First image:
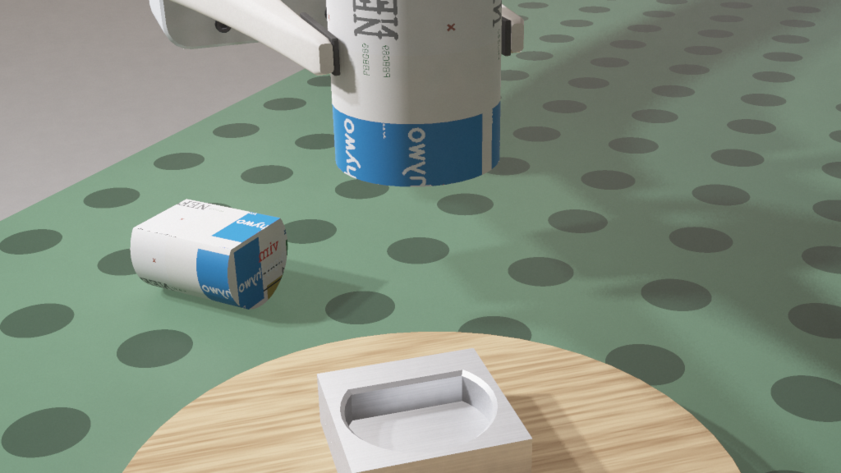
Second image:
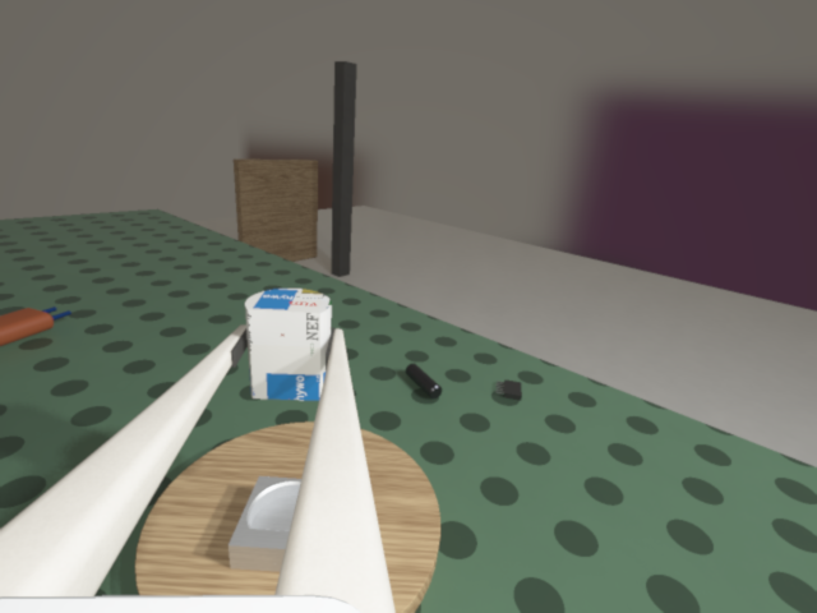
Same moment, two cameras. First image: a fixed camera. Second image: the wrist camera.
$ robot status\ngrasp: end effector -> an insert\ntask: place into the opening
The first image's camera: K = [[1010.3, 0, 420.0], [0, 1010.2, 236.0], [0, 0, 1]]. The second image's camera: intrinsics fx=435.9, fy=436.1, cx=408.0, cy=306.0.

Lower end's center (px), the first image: [417, 156]
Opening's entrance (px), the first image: [418, 404]
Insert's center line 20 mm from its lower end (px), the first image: [415, 58]
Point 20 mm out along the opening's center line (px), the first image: [416, 329]
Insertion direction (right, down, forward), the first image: [0.02, 0.91, 0.42]
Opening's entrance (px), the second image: [288, 510]
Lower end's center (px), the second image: [291, 387]
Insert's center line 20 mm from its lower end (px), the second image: [290, 345]
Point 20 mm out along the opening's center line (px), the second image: [287, 477]
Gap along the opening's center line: 63.6 mm
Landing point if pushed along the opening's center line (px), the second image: [293, 499]
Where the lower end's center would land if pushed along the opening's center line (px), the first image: [423, 420]

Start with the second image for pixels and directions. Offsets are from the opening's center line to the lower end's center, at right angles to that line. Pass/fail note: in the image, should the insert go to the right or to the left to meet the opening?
To the left

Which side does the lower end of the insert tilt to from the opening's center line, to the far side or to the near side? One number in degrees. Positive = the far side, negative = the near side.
0.0

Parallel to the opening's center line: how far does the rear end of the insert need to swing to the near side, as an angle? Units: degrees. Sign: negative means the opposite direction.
0.0

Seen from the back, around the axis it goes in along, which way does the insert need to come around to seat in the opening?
Clockwise

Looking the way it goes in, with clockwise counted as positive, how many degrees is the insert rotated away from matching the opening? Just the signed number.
-4.1

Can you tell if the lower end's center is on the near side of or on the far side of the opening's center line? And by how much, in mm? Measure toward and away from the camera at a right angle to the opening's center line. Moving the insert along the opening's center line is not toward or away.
6.1 mm to the far side

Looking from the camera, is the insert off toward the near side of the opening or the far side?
Far side
